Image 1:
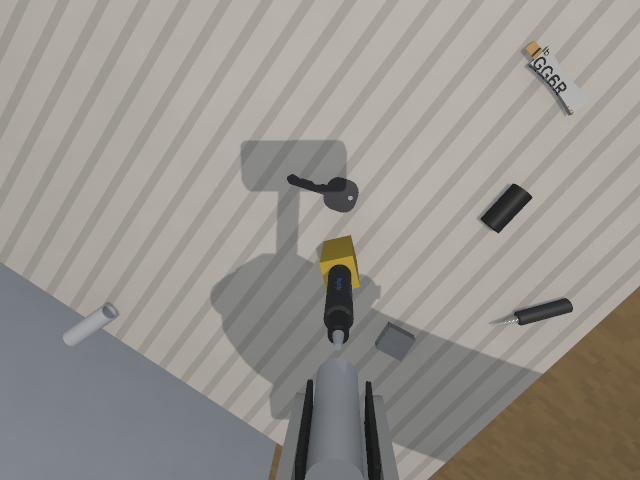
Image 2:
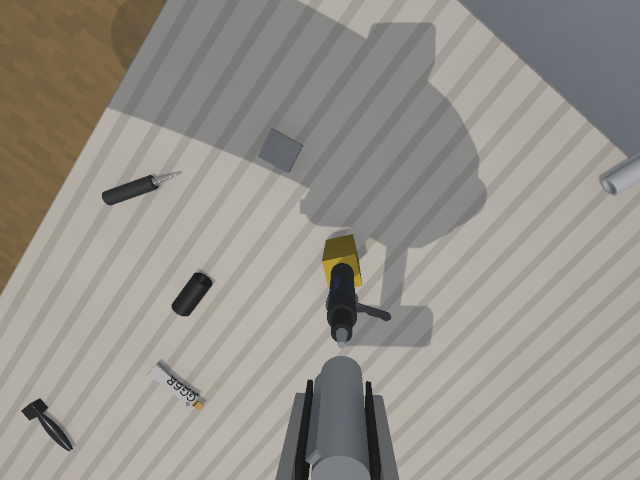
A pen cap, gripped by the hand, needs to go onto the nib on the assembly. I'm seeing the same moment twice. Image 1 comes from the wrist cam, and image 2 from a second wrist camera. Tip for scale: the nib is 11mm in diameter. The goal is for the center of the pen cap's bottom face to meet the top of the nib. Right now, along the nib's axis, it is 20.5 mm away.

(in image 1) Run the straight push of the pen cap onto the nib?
Yes. It's lined up and straight, so guide it straight on.

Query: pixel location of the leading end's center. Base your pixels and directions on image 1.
(337, 375)

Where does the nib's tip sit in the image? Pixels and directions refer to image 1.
(337, 347)

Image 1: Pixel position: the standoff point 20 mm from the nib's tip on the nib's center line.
(337, 374)

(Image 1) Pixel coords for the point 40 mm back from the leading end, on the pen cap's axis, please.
(334, 464)

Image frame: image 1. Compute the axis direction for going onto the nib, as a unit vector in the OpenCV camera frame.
[0.04, -0.26, 0.97]

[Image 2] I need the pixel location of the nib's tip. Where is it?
(341, 345)

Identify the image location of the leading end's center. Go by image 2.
(341, 373)

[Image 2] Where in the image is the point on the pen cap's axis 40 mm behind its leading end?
(340, 461)

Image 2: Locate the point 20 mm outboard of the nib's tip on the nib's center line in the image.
(341, 372)

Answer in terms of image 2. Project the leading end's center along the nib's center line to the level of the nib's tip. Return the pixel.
(341, 345)

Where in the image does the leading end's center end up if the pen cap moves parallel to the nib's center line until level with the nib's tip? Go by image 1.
(337, 347)
